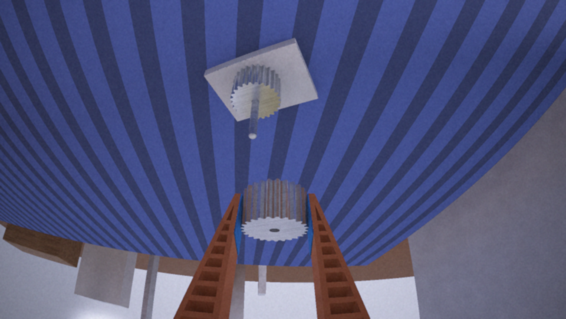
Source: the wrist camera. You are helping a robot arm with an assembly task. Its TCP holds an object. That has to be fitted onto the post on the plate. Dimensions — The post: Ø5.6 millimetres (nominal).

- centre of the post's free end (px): (252, 136)
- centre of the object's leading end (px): (274, 195)
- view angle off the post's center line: 50°
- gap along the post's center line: 40.6 mm
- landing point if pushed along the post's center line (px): (275, 141)
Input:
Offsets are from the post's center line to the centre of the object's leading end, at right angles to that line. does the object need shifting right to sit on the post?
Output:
no
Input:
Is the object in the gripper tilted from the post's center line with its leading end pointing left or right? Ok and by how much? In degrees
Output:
0°
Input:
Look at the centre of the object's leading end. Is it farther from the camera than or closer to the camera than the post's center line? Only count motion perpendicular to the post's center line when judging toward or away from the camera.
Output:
farther
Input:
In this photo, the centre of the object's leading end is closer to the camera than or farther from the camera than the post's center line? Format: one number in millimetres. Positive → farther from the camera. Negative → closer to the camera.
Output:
+3.8
